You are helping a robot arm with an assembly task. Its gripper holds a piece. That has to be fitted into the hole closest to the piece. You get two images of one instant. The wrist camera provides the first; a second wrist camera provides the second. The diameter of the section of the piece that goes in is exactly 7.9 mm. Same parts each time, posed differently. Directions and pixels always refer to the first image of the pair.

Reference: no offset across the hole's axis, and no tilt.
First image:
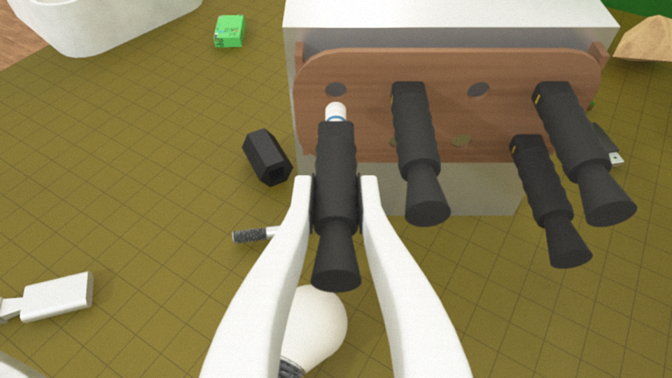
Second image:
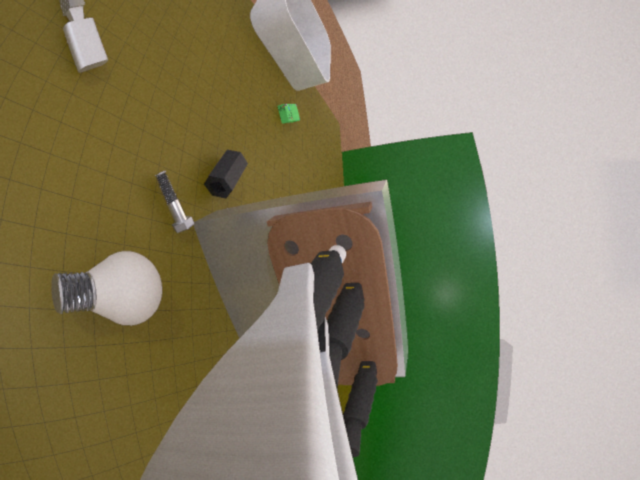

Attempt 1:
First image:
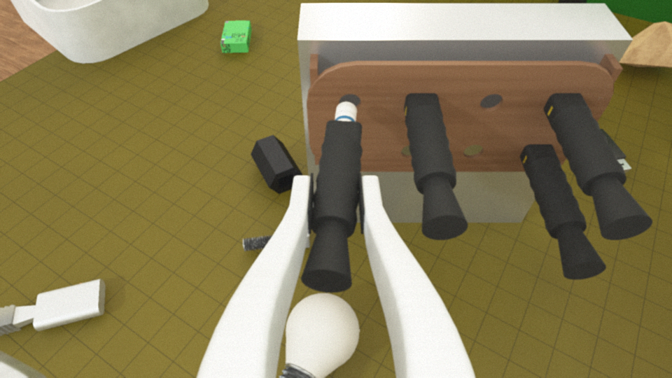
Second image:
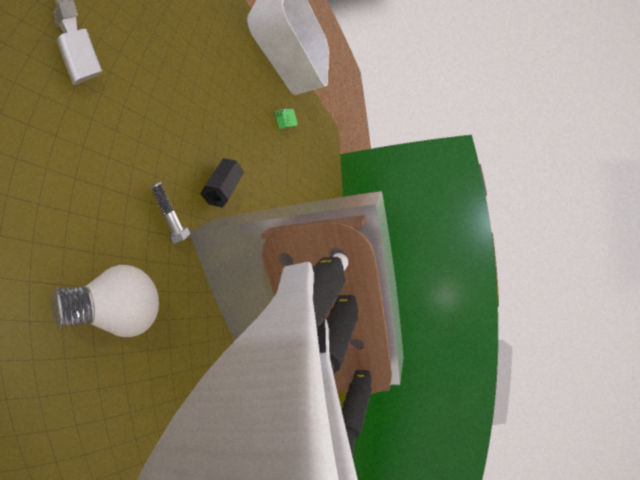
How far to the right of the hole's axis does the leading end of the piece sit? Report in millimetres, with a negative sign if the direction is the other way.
-1
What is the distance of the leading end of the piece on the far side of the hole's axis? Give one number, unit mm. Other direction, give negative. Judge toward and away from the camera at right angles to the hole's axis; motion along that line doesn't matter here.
-4
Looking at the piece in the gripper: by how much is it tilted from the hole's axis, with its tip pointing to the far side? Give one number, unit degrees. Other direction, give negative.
-0.1
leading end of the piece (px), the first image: [346, 109]

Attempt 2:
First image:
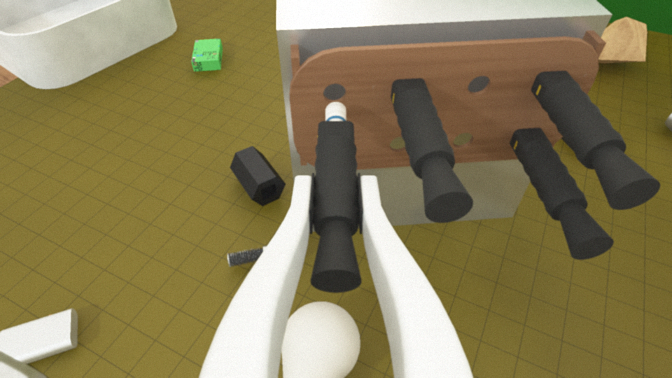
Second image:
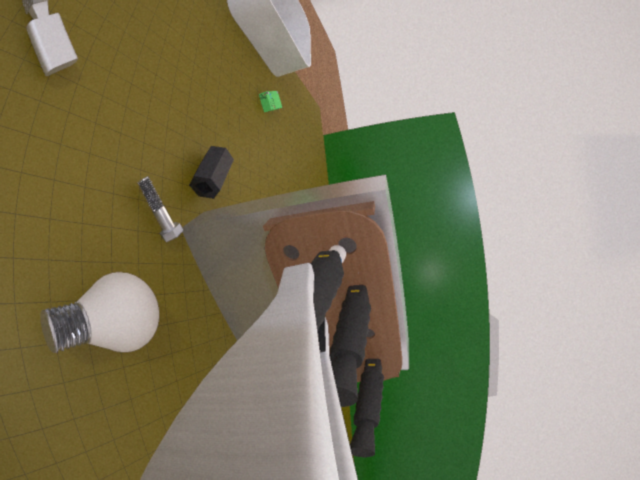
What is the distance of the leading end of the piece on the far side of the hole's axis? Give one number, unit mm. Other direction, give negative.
4
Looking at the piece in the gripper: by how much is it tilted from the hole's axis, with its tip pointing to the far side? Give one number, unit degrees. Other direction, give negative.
-3.1
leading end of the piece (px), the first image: [336, 109]

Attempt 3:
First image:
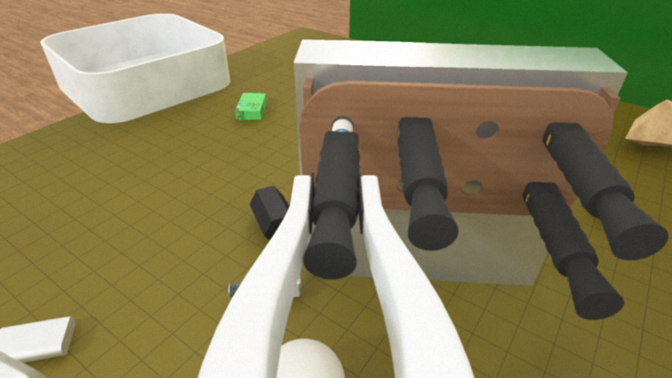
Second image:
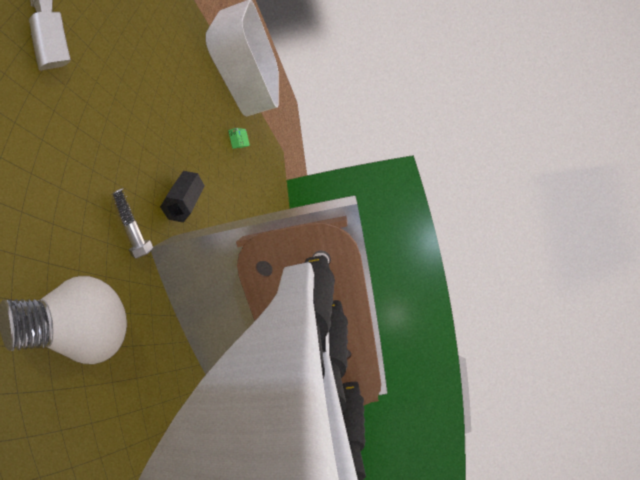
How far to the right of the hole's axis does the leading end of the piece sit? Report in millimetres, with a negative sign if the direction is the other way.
0
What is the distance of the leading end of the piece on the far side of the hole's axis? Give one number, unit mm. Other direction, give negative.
0
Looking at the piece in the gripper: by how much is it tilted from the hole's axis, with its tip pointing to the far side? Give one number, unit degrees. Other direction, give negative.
0.0
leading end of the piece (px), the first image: [342, 127]

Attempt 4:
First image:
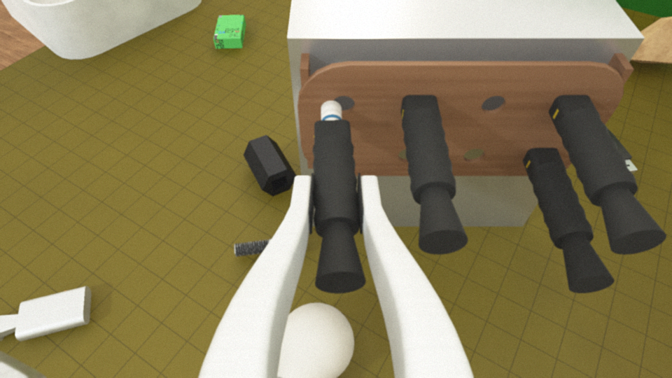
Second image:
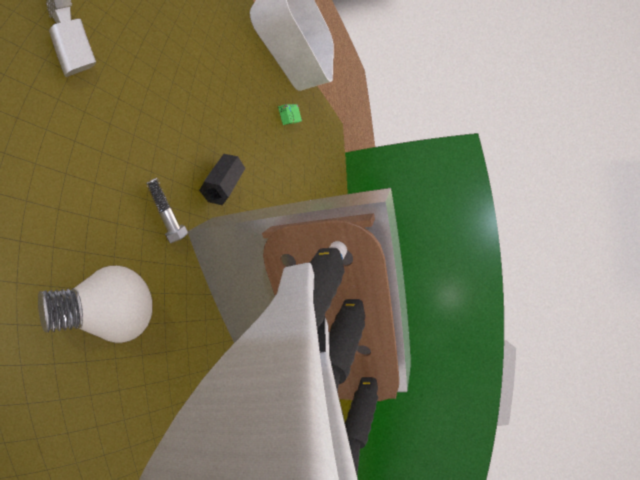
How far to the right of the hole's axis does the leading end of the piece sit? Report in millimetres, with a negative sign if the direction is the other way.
-5
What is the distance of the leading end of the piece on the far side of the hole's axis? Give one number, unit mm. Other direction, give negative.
1
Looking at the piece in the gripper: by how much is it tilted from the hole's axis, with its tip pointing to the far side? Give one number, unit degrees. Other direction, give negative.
-0.5
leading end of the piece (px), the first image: [331, 108]

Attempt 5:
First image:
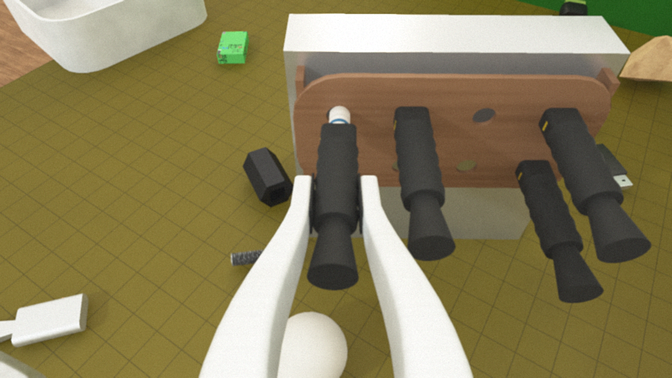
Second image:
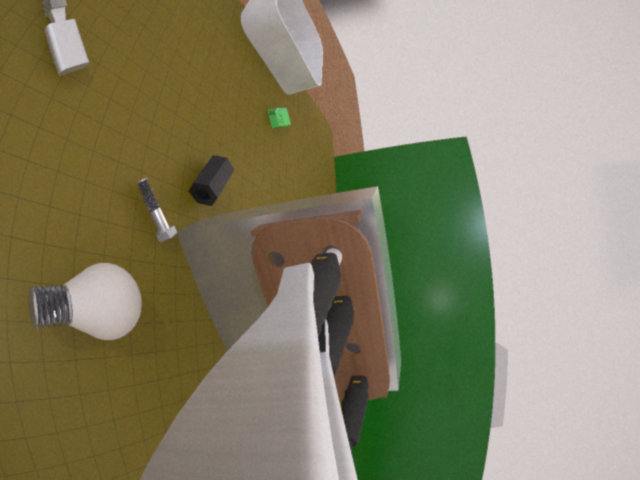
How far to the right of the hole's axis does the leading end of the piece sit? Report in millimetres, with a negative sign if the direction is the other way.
1
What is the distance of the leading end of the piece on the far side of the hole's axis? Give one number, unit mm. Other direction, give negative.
-1
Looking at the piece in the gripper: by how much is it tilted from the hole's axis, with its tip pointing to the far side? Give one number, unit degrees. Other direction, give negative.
2.1
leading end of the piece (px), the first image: [339, 113]
